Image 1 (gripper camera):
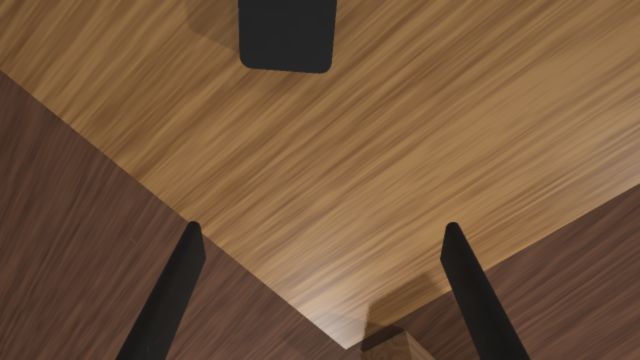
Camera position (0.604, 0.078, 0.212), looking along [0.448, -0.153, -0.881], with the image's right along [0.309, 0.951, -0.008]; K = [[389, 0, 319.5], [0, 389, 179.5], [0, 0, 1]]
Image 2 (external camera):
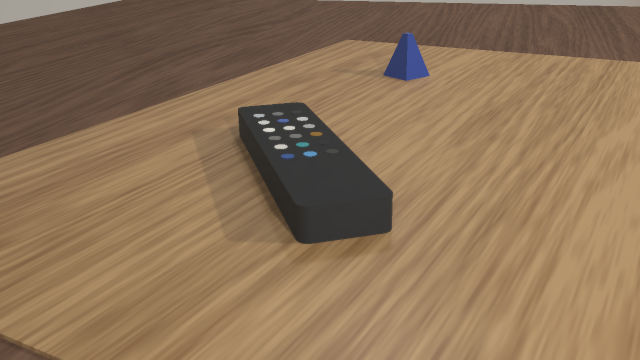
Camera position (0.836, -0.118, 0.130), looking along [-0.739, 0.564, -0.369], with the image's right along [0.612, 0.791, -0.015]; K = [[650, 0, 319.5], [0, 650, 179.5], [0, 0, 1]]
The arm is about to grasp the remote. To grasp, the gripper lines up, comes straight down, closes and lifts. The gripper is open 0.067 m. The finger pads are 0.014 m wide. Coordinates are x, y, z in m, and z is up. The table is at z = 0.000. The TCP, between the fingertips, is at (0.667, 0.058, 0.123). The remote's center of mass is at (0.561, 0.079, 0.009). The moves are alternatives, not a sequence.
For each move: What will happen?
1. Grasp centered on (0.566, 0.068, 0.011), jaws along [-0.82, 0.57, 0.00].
A finger hits the remote on the way in.
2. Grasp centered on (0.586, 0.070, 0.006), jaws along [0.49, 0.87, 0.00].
It's held firmly, and lifts cleanly.
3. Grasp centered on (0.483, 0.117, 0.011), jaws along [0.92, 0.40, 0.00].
It slips out as the fingers close.
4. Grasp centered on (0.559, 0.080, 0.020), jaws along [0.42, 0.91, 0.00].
The fingers miss it, and close on air.
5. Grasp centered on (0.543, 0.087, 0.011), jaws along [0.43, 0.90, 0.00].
It's held firmly, and lifts cleanly.
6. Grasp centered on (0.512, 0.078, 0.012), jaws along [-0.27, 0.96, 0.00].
A finger hits the remote on the way in.
